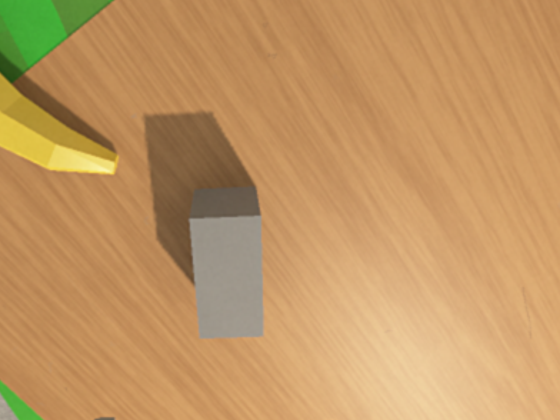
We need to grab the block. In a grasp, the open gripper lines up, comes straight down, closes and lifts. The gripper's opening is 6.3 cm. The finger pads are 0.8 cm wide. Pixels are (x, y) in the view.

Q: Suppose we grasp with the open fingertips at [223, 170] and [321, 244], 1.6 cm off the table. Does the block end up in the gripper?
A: No.
